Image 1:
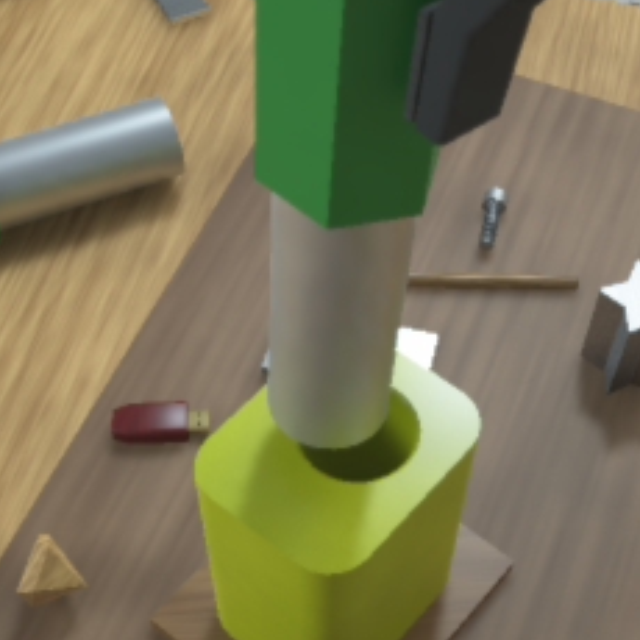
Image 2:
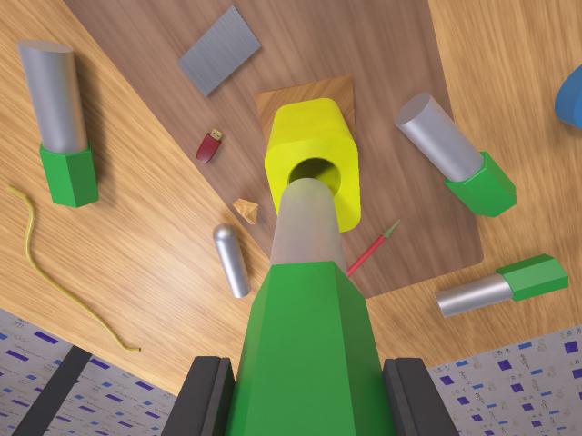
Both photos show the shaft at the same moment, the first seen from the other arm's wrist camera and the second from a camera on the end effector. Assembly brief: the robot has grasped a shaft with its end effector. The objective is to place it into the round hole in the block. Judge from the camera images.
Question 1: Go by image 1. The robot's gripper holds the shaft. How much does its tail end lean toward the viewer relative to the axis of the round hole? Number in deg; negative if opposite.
-4.4

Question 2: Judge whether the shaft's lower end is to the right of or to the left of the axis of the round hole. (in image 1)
Left

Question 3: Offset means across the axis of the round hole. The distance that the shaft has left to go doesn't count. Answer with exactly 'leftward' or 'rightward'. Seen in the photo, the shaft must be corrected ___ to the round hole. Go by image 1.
rightward

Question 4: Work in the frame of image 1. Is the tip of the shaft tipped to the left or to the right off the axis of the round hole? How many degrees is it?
2.7° left

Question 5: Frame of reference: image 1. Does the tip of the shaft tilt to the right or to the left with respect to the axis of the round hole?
Left
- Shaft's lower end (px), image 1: [328, 400]
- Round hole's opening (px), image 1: [357, 429]
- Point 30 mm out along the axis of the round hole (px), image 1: [360, 357]
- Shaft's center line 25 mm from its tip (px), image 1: [334, 329]
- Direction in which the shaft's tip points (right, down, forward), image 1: [-0.11, 0.57, 0.82]
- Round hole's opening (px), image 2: [315, 183]
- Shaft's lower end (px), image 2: [306, 202]
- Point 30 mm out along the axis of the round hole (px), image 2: [318, 212]
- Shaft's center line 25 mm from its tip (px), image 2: [307, 226]
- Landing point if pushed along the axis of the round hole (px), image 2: [306, 191]
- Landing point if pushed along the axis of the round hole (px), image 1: [327, 428]
